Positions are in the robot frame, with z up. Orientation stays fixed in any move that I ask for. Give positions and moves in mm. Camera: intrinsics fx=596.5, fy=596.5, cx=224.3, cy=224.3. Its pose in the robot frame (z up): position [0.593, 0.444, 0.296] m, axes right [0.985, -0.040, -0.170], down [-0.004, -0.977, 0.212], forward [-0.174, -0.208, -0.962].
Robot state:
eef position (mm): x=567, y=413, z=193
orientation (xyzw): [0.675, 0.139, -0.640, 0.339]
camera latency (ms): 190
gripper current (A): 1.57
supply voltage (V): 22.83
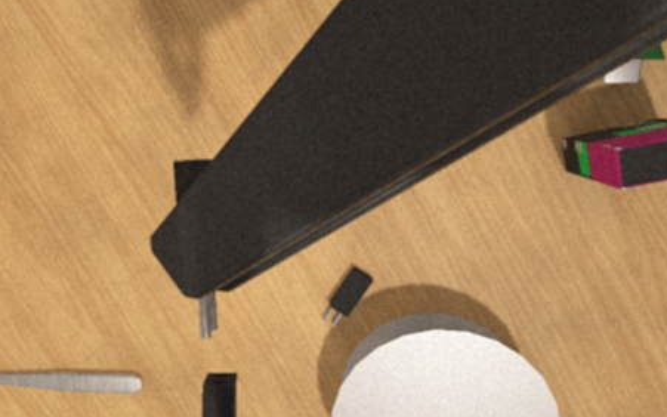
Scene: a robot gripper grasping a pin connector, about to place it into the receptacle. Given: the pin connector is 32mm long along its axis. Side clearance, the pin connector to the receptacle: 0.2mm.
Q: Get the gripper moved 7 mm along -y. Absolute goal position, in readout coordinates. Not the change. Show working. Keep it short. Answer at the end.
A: Now at x=567, y=413, z=193
Move by x=0, y=-7, z=0
x: 567 + 0 = 567
y: 413 - 7 = 406
z: 193 + 0 = 193
Final answer: x=567, y=406, z=193
